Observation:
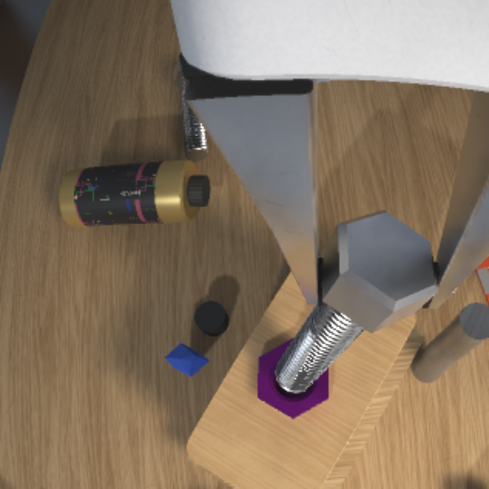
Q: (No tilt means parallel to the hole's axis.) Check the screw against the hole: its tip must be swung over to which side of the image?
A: Right
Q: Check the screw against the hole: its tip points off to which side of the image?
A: Left
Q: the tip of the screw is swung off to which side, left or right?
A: left
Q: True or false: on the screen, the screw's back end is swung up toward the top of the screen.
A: True
